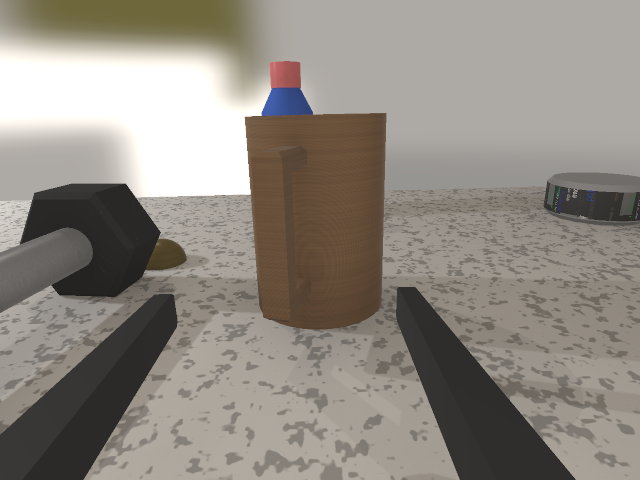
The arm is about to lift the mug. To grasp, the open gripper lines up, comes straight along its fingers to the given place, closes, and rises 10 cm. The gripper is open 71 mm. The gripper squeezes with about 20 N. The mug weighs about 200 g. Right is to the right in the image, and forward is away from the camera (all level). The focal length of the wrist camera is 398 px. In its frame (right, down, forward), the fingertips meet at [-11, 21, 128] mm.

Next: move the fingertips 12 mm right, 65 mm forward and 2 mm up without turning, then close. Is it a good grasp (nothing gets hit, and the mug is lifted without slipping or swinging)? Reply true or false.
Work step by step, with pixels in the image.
Open fingertips: [248, 240] and [397, 236]
Their height above the table: 43 mm
Way in: clear.
The fingers overlap it by 37 mm from their tips.
Width at the pads: 47 mm
Once gripped, the pads press on it head-on.
Weight: about 200 g
Center of mass: [314, 226]
The pads can hold that.
Answer: true

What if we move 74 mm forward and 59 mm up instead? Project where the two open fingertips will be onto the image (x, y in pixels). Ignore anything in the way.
[214, 113] and [371, 110]

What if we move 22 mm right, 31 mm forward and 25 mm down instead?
[261, 326] and [432, 321]

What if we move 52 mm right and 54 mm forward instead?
[333, 249] and [490, 245]

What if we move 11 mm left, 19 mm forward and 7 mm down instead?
[165, 303] and [356, 297]

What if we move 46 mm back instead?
[101, 410] and [435, 399]

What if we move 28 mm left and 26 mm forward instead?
[124, 278] and [310, 273]

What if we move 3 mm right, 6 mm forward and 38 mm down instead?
[202, 394] and [396, 387]

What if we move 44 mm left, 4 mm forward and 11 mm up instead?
[37, 274] and [258, 267]
